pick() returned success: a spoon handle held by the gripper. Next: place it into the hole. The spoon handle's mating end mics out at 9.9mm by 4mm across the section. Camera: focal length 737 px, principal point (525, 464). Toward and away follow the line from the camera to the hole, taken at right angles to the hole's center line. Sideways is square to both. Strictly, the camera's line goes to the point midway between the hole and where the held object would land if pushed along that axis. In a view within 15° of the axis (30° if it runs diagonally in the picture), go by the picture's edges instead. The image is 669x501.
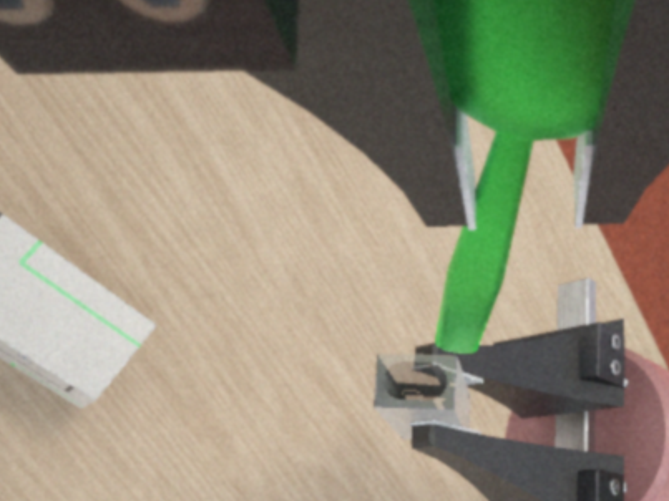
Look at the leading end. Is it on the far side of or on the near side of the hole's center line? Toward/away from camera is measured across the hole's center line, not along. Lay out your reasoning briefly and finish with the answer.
Leading end at (455, 347), hole at (415, 380)
Gap along the axis ≈ 6.1 mm
Pushed straight in, it lands at (457, 355)
Its miss has a component of 6.5 px to the far side
Scale that way ≈ 4.09 px/mm
Offset = 6.5 / 4.09 = 1.6 mm
Final answer: far side

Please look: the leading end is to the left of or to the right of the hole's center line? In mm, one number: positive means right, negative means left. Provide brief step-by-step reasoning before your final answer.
Leading end at (455, 347), hole at (415, 380)
Gap along the axis ≈ 6.1 mm
Pushed straight in, it lands at (457, 355)
Its miss has a component of 49.4 px right
Scale that way ≈ 4.24 px/mm
Offset = 49.4 / 4.24 = 11.7 mm
Final answer: 11.7

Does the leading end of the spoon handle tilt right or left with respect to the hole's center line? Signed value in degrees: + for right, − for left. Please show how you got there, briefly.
Leading end at (455, 347)
50 mm back along its center line: (480, 257)
If it were straight, that would be at (424, 251)
The difference has a component of 49.2 px right
At about 6.16 px/mm, that's 49.2 / 6.16 = 8.0 mm
Its back end leans asin(8.0 / 50) = 9° that way, so its leading end points left
Final answer: -9

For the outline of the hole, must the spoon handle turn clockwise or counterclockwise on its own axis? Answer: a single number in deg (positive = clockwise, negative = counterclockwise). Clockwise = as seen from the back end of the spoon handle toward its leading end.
-5

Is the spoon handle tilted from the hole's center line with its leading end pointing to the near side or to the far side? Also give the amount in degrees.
far side, 5°

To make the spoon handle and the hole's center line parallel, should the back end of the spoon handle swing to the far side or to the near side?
far side

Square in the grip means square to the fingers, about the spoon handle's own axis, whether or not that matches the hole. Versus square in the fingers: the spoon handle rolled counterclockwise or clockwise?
clockwise

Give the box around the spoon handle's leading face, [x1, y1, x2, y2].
[442, 340, 468, 353]

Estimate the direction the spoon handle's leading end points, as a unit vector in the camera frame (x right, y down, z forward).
[-0.17, 0.14, 0.98]

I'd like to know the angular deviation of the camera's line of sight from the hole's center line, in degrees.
17°

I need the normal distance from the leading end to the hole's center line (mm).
11.8 mm
